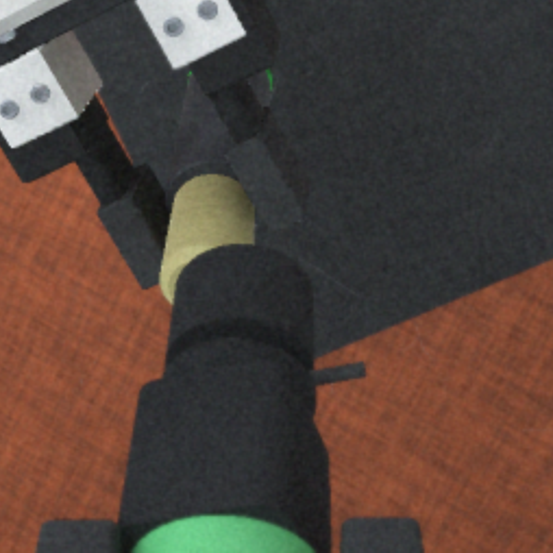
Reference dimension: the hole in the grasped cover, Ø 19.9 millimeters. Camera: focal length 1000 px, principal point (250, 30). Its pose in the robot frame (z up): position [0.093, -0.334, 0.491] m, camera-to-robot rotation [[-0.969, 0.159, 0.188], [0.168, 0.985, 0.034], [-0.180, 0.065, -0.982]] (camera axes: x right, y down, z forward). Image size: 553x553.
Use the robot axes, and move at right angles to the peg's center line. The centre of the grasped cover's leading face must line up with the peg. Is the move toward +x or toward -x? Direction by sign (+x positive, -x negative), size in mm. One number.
15.1
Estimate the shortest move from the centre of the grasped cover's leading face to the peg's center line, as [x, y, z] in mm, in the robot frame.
[15.1, 20.9, -7.8]
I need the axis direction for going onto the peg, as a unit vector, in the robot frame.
[0.06, -0.39, -0.92]
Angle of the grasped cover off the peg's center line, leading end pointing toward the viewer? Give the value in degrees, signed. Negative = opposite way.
6
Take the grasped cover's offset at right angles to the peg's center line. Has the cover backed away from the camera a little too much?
No
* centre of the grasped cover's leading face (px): (244, 293)
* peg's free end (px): (204, 288)
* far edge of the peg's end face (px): (201, 316)
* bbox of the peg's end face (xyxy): [168, 259, 240, 316]
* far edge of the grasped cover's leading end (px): (238, 341)
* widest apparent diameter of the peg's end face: 72 px
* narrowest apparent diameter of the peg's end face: 57 px
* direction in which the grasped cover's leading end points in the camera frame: [0.04, -0.52, 0.85]
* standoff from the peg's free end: 31.0 mm
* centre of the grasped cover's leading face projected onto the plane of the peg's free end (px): (251, 186)
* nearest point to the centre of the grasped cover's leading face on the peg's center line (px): (189, 404)
